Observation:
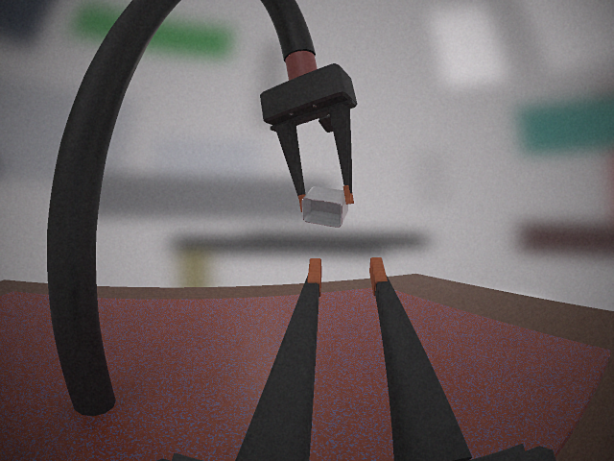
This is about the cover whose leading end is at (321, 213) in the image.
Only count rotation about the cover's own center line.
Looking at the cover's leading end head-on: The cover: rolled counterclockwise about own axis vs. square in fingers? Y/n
No
